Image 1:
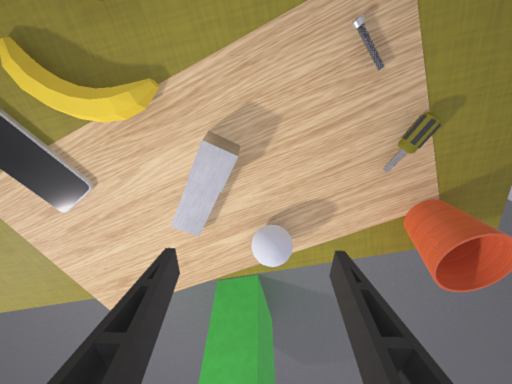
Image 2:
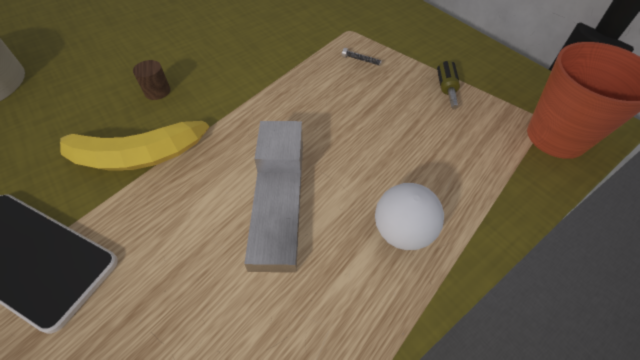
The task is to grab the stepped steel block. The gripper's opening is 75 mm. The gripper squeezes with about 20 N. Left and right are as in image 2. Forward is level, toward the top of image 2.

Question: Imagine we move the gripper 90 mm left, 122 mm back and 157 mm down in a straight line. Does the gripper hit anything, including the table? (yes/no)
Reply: no
